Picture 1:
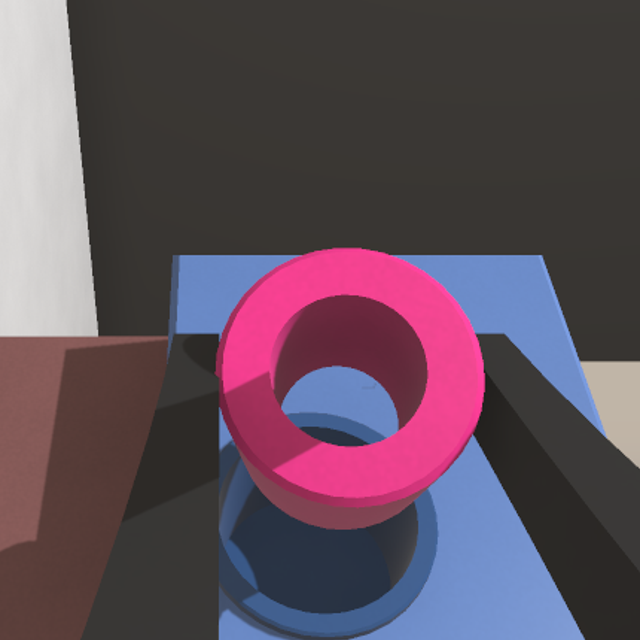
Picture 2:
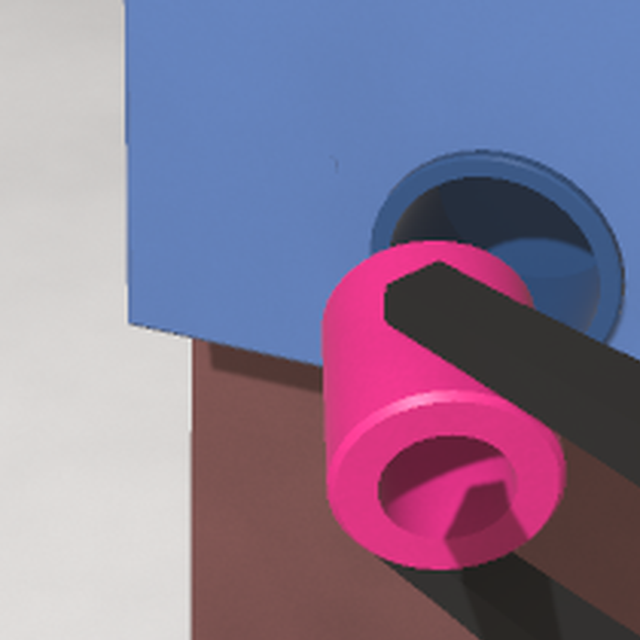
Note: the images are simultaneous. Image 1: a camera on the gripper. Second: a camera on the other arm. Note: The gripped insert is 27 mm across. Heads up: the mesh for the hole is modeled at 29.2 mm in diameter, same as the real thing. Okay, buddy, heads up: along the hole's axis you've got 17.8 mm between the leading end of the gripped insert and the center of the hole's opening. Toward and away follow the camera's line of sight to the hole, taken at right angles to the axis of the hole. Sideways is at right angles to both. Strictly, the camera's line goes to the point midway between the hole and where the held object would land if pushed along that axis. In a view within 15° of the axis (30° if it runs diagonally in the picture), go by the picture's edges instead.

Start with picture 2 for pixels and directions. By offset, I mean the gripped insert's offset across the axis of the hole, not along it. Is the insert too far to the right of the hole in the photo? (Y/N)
N
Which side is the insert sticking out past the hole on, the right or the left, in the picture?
left
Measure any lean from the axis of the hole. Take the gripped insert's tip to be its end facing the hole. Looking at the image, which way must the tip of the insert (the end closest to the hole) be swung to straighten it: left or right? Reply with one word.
right
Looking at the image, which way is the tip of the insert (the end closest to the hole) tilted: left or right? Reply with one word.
left
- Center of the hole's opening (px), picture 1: (317,512)
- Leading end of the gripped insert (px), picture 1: (338,423)
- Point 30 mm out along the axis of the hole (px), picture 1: (340,397)
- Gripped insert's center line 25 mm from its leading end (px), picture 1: (346,376)
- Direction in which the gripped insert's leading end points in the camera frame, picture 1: [0.10, 0.35, 0.93]
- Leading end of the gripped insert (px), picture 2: (428,327)
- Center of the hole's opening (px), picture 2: (492,274)
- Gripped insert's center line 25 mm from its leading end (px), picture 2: (445,468)
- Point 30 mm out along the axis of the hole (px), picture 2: (431,398)
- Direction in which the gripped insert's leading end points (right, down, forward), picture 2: [-0.05, -0.49, 0.87]
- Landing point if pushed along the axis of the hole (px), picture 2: (465,258)
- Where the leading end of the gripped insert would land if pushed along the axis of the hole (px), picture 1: (325,487)
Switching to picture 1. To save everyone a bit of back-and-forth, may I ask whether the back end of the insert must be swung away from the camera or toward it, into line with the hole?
Away
